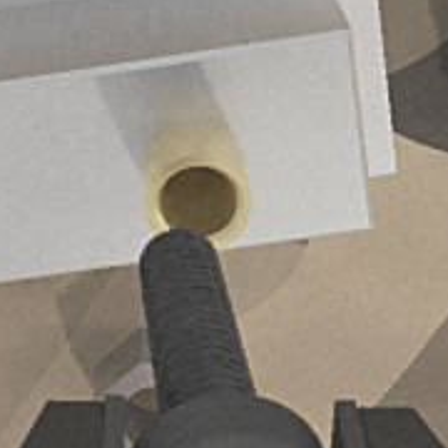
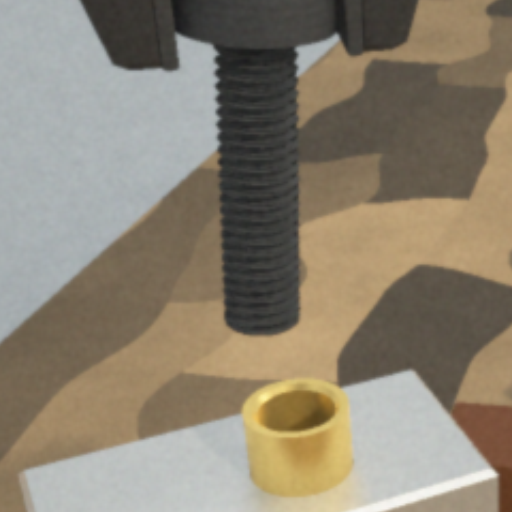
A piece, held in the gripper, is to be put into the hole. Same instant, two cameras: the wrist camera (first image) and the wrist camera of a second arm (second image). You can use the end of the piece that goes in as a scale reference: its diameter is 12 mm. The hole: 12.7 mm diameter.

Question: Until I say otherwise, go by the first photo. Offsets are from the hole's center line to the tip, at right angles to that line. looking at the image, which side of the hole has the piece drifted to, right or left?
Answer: left
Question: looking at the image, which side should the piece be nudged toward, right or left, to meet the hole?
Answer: right
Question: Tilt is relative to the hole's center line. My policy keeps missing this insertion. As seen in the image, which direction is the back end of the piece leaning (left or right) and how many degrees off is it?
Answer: Right, 4 degrees
